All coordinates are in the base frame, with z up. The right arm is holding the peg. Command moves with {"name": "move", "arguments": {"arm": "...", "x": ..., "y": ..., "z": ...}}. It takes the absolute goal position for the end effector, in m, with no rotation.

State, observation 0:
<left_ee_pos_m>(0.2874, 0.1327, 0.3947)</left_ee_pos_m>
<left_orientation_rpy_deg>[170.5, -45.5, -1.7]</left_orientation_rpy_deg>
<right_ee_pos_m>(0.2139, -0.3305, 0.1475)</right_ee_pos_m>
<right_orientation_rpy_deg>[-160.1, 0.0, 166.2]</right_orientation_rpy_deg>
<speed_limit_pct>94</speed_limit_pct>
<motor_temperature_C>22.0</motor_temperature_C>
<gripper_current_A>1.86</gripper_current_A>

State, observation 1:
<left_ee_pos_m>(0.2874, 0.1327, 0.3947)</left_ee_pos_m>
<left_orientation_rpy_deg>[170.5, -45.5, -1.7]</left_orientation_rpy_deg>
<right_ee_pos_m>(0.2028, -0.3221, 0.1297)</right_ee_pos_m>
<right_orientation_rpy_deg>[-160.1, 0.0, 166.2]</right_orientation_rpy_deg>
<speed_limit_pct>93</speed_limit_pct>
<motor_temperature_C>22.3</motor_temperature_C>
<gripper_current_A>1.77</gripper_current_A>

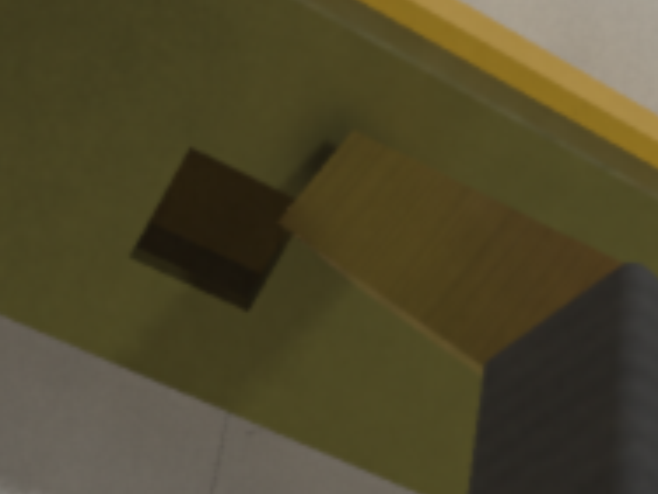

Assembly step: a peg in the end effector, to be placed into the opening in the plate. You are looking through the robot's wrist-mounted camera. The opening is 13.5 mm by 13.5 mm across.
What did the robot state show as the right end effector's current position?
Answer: (0.2028, -0.3221, 0.1297)
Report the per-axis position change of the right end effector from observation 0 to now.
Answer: (-0.0111, 0.0084, -0.0178)
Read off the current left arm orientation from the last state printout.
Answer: [170.5, -45.5, -1.7]
